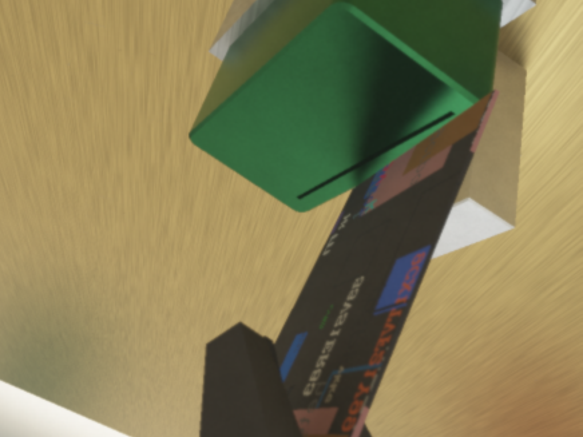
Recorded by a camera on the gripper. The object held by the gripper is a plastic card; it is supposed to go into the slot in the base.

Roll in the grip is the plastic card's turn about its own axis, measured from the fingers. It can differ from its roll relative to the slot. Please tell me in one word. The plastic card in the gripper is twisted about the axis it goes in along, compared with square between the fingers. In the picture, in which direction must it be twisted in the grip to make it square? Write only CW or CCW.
CW
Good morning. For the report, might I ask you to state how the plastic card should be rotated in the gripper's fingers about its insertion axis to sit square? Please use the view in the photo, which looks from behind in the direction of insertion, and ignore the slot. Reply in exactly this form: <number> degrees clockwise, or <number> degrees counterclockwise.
27 degrees clockwise
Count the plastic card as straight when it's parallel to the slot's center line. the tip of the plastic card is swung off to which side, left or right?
right
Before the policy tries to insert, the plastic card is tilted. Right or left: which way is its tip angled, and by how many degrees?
Right, 10 degrees
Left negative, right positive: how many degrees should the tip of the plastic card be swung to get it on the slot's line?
-10°
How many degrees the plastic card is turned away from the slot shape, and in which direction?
11° counterclockwise
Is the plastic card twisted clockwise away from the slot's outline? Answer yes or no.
No
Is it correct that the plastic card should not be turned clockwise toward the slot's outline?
No
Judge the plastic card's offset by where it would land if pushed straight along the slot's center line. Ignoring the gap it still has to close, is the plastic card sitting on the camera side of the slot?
Yes
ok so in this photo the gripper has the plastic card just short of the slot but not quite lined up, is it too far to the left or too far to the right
too far to the right
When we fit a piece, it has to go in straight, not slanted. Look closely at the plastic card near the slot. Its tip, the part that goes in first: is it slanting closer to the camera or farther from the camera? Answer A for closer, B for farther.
A
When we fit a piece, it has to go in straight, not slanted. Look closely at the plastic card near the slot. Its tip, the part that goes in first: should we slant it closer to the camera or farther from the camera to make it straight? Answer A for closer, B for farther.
B
